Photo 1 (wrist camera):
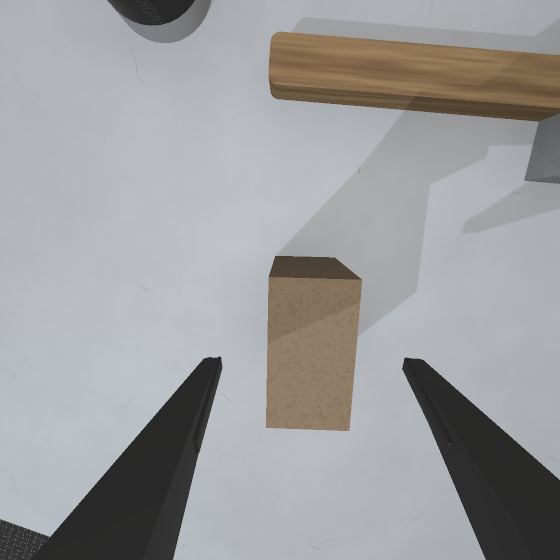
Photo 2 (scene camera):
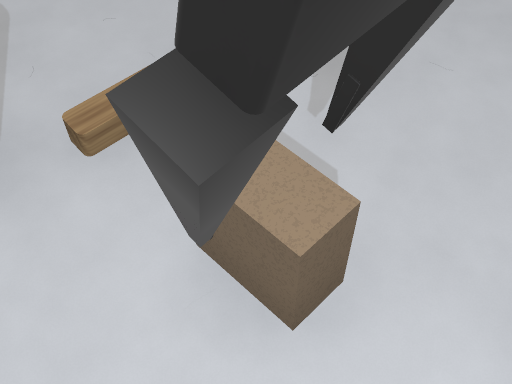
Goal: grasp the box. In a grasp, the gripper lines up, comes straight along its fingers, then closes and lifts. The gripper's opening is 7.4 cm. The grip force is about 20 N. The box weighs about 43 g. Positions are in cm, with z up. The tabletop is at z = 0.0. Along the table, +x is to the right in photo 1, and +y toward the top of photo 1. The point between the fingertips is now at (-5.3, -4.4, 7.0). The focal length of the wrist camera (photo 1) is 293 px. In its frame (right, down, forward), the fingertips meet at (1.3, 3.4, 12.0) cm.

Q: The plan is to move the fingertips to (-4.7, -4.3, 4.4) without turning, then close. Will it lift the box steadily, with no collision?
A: Yes

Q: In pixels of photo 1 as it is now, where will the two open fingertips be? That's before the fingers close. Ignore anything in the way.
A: (244, 335) and (393, 335)

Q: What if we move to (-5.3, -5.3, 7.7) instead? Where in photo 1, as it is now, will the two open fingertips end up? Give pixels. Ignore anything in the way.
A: (219, 390) and (407, 392)

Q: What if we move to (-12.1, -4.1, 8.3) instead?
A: (30, 371) and (228, 372)

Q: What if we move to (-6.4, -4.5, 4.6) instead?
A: (210, 340) and (361, 340)

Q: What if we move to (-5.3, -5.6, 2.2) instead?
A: (241, 341) and (369, 341)

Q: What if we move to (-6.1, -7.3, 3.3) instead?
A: (224, 378) and (357, 379)

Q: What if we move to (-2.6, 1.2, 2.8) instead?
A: (288, 222) and (434, 221)

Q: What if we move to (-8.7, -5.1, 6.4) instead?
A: (149, 369) and (316, 370)

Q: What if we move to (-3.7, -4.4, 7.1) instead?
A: (259, 363) and (443, 364)
